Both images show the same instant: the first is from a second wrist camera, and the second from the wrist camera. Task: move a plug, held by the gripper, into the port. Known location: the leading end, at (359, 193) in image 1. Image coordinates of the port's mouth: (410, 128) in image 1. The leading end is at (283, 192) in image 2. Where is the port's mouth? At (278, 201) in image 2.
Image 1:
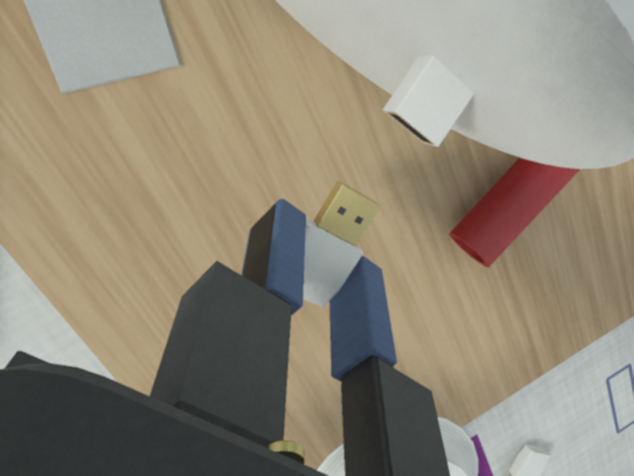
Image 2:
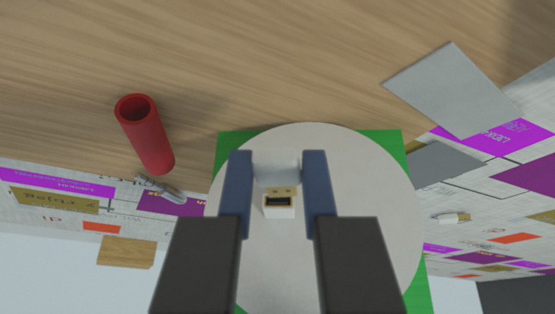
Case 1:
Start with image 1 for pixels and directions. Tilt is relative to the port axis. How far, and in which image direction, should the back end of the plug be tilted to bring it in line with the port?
2° to the left

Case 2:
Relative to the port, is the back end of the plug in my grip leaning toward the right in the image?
Yes

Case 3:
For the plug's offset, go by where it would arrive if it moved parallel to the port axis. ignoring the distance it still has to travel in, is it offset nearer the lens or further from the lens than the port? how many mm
nearer the lens, 4.7 mm

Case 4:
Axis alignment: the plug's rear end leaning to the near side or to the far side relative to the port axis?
far side
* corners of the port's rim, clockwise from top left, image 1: (389, 113), (397, 114), (431, 142), (422, 140)
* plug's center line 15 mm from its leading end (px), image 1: (328, 243)
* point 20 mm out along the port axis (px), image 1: (365, 194)
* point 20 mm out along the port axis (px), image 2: (275, 185)
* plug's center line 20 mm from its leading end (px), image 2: (277, 169)
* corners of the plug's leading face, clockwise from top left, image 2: (269, 188), (297, 186), (297, 196), (269, 197)
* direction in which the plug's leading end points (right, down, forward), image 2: [0.13, 0.52, 0.84]
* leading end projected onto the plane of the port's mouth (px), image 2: (285, 208)
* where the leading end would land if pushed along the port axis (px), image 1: (407, 121)
